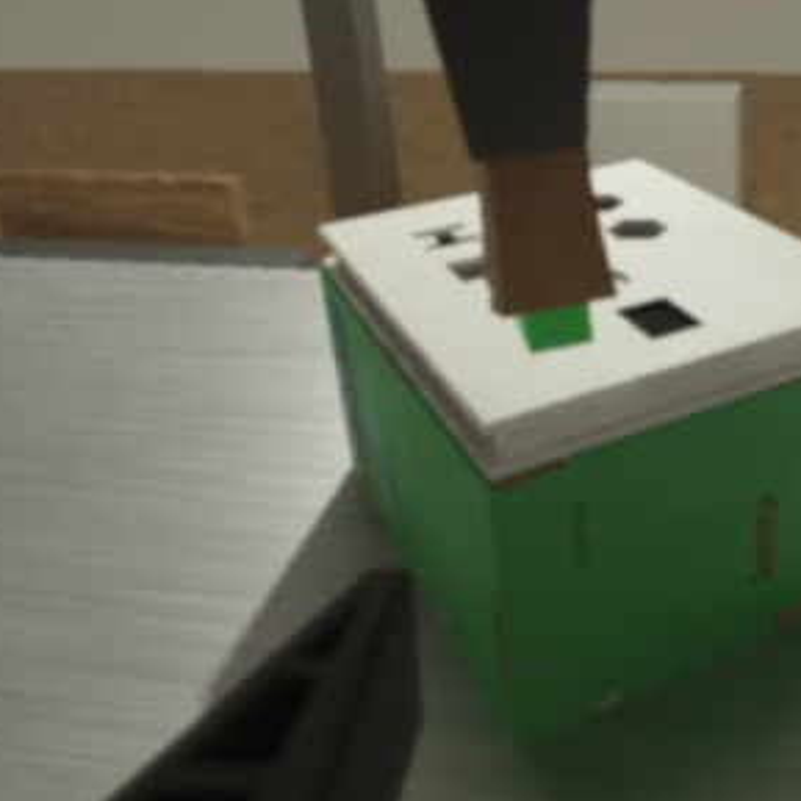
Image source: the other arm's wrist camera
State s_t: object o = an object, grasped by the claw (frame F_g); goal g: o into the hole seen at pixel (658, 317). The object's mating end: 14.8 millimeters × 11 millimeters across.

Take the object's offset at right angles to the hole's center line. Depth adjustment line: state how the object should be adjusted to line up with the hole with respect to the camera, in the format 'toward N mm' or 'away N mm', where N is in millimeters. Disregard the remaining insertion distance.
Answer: away 28 mm

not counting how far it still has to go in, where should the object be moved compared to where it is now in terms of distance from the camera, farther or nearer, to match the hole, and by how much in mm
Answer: farther, 28 mm

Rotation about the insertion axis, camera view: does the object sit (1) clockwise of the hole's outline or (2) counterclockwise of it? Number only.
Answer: 1

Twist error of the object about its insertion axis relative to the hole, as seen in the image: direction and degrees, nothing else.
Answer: clockwise 14.3°

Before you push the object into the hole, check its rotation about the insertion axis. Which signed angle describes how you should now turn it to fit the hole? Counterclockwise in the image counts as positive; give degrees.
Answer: +14.3°

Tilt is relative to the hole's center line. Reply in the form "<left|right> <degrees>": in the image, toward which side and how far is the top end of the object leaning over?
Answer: left 3.7

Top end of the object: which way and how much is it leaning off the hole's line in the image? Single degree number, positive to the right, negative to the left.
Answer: -3.7°

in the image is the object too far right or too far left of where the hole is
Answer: too far left

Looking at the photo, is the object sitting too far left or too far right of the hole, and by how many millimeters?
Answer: Too far left, 19 mm

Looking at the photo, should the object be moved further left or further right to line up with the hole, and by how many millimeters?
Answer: Further right, 19 mm

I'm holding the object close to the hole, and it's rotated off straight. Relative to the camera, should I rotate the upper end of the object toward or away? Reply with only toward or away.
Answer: toward

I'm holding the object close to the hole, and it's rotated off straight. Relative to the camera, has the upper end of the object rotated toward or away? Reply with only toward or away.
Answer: away

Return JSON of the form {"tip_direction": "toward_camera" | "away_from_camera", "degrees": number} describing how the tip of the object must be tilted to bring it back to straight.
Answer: {"tip_direction": "away_from_camera", "degrees": 6.4}
